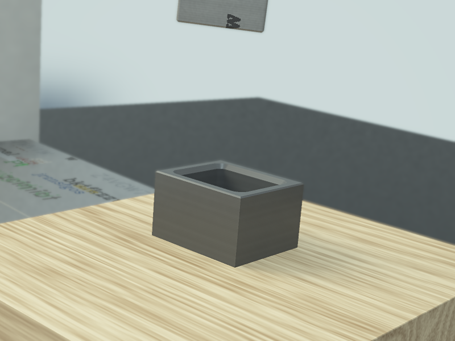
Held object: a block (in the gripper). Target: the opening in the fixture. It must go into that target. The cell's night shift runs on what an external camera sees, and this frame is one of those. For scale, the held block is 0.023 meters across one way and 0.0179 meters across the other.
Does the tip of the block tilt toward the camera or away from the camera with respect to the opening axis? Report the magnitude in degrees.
away, 2 deg
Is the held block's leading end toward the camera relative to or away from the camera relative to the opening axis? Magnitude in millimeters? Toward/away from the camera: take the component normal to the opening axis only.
toward, 6.3 mm
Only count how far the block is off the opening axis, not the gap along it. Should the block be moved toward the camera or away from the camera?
away from the camera
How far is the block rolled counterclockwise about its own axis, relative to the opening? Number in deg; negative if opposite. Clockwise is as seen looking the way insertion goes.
+40
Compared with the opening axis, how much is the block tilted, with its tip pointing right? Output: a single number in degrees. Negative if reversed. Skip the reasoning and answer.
-3
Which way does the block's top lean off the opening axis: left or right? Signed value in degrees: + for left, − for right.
-3
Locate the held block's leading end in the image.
x=221, y=24
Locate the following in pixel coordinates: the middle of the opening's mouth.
x=229, y=176
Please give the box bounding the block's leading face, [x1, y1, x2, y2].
[177, 16, 261, 33]
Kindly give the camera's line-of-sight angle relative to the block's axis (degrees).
85 deg
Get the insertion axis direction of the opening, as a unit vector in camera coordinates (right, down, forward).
[-0.08, 0.97, 0.23]
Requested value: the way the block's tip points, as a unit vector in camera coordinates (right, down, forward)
[-0.12, 0.96, 0.27]
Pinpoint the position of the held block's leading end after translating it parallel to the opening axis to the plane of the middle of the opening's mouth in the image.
x=209, y=180
